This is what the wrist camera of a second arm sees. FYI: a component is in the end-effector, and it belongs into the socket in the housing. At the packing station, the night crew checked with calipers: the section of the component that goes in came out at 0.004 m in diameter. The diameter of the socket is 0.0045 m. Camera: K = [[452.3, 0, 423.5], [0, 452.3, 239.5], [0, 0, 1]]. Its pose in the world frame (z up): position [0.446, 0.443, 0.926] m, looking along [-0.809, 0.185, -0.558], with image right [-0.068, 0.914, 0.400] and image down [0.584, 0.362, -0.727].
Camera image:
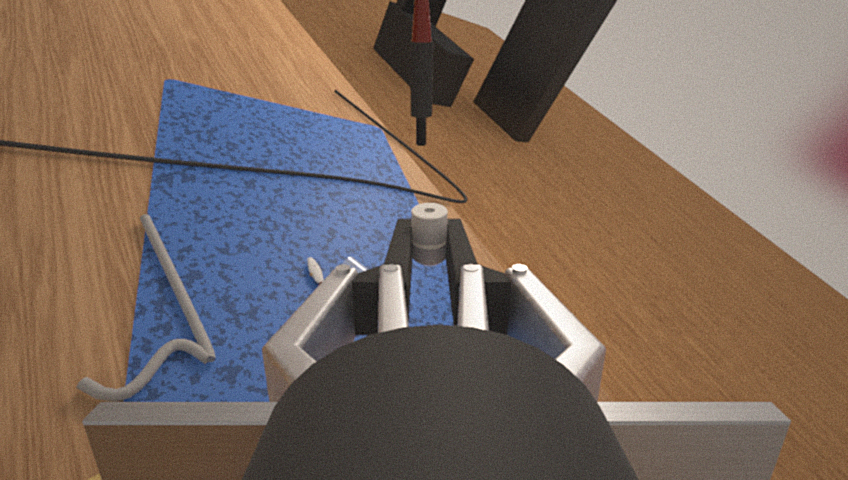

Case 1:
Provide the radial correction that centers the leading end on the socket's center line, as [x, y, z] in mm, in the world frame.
[2.5, 3.1, 1.7]
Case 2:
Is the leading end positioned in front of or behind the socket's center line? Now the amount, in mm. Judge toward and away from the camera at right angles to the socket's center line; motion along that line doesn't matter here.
3 mm behind
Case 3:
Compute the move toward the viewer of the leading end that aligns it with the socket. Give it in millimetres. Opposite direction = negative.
3
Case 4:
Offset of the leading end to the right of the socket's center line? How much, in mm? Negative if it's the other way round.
-3
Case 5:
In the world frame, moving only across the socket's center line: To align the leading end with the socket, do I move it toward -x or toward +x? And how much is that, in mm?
2 mm +x
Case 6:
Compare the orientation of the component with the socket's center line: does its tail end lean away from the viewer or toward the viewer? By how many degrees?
0.2° toward
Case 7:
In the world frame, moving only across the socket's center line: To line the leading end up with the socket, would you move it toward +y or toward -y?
+y
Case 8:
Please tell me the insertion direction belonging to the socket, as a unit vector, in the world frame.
[0.10, 0.41, -0.91]
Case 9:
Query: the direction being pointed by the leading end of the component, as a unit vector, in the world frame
[0.10, 0.40, -0.91]
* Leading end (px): (421, 144)
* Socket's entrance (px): (429, 210)
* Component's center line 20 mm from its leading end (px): (421, 91)
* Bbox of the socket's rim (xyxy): [424, 207, 434, 212]
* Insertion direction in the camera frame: [0.00, 0.87, 0.50]
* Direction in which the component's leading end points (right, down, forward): [-0.01, 0.86, 0.50]
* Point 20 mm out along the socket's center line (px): (429, 164)
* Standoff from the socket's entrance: 27 mm
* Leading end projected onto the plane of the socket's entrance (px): (421, 207)
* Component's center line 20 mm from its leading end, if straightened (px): (421, 91)
